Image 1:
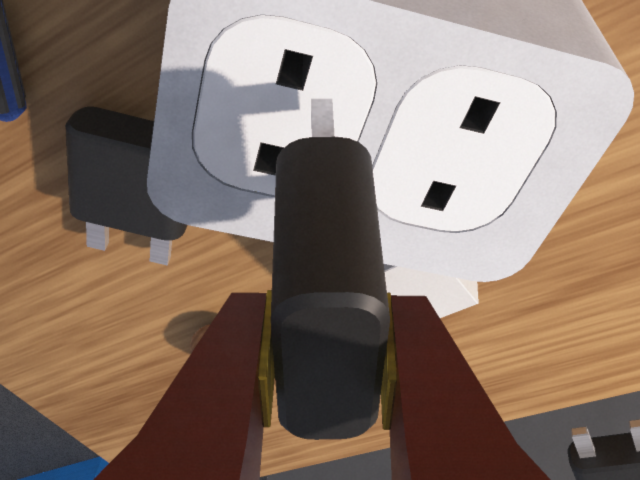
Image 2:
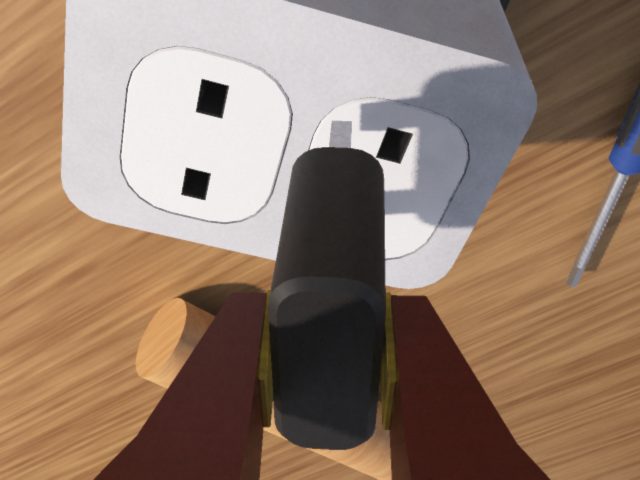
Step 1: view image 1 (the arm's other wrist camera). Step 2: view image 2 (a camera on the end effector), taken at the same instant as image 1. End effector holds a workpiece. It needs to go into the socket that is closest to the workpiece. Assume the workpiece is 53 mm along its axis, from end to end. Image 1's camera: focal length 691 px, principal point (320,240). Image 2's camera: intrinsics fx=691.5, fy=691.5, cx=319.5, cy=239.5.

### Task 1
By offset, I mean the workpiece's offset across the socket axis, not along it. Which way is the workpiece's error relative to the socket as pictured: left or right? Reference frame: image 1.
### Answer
Right
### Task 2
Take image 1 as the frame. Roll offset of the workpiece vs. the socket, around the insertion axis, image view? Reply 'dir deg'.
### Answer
ccw 15.1
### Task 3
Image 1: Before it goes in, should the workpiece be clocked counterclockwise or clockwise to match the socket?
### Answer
clockwise
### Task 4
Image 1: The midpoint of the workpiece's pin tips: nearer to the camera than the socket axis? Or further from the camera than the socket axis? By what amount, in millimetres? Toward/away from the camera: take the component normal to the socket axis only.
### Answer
Further, 5.1 mm
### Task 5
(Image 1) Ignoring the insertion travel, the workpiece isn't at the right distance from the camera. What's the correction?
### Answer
Bring it closer to the camera.
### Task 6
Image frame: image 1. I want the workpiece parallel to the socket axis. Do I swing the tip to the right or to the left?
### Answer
Right
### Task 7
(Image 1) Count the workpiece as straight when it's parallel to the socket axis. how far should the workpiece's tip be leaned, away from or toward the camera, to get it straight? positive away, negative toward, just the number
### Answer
+2.1°
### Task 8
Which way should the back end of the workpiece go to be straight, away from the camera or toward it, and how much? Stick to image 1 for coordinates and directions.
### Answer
Toward the camera, 2.1 degrees.
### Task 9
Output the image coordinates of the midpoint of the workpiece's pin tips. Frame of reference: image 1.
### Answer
(321,156)
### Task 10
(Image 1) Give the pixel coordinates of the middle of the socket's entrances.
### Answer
(281,117)
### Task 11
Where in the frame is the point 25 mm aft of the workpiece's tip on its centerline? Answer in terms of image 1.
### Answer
(324,246)
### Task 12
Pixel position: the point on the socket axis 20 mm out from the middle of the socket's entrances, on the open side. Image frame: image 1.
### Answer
(276,179)
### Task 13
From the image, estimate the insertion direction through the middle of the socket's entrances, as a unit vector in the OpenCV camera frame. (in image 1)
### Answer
[0.00, -0.69, 0.72]
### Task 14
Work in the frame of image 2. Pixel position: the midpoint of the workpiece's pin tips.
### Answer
(340,180)
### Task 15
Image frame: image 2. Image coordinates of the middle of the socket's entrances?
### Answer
(377,186)
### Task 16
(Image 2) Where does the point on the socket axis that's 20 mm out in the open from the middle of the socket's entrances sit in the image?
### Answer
(379,247)
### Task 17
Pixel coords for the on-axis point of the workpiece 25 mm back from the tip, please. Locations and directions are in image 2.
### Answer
(334,258)
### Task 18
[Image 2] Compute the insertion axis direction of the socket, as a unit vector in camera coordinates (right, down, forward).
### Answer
[0.04, -0.66, 0.75]
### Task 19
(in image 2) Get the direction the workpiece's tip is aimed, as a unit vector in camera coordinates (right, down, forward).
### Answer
[0.07, -0.63, 0.78]
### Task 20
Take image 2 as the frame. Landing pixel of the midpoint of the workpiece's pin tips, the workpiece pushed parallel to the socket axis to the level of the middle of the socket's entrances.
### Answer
(340,164)
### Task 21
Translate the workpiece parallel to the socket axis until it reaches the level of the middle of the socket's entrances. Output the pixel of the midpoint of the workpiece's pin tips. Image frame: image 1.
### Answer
(321,140)
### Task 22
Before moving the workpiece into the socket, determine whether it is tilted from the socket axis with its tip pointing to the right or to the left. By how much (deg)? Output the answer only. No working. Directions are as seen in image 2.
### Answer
Right, 1.4 degrees
